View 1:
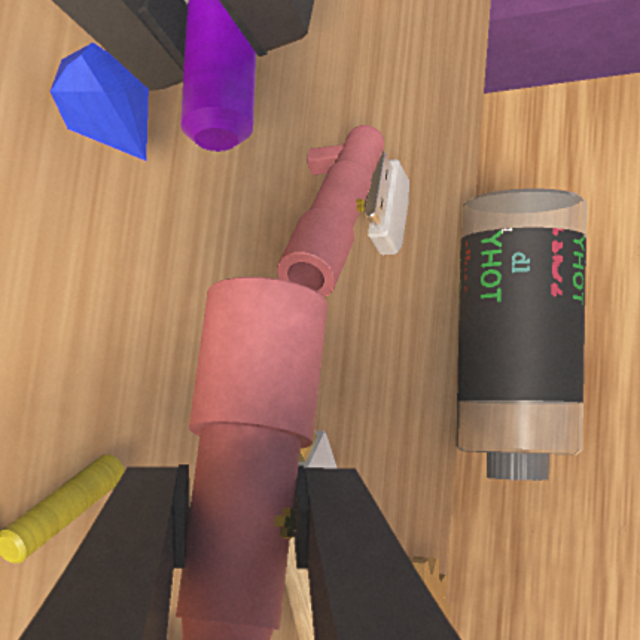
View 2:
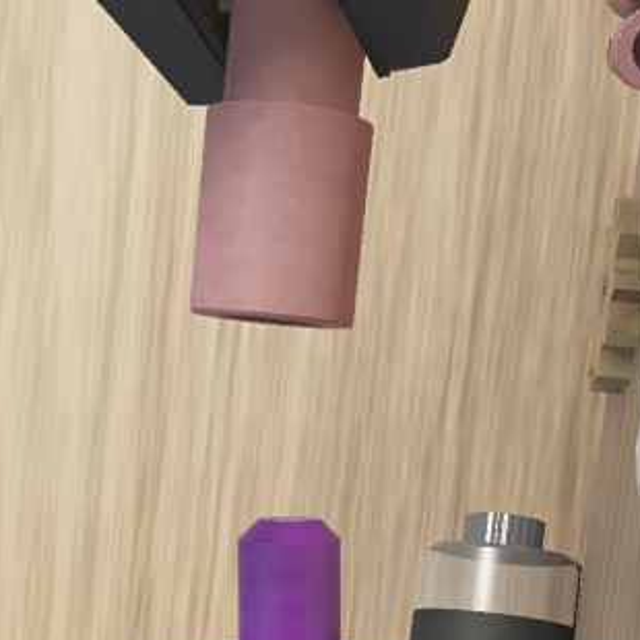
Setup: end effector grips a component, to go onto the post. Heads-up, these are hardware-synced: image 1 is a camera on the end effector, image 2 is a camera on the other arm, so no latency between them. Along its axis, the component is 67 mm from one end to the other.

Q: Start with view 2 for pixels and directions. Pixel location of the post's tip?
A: (289, 518)

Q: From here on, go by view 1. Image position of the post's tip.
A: (216, 140)

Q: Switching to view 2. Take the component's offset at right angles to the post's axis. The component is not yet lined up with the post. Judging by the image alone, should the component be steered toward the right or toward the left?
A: Toward the right

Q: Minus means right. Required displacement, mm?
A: -2 mm

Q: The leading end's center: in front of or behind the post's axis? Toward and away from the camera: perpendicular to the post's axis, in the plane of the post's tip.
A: Behind

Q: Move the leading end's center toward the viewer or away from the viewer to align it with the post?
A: Toward

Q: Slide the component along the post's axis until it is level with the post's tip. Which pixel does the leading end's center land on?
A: (271, 509)

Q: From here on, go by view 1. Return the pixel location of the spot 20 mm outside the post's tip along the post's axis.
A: (209, 272)

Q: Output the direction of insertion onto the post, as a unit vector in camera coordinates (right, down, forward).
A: [0.04, -0.96, 0.27]

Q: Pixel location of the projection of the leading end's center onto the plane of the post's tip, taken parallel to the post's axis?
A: (271, 173)

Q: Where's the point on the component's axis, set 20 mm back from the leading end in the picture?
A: (250, 434)

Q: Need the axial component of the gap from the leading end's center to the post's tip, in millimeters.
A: 20

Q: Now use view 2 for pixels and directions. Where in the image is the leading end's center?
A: (270, 320)

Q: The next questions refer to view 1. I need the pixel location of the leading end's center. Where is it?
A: (267, 298)

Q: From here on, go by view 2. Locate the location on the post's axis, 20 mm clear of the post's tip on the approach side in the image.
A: (289, 310)

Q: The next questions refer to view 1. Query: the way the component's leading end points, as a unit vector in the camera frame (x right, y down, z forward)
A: [0.13, -0.97, 0.21]

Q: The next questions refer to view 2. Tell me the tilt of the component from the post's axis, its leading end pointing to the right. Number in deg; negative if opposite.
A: -6

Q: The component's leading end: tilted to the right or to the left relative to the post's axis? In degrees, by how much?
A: 6° left

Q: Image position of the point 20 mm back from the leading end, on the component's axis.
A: (290, 122)

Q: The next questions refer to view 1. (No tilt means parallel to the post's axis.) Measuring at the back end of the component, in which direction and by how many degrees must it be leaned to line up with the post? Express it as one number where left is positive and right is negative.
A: -5°

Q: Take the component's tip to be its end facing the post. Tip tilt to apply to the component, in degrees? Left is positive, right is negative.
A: +5°
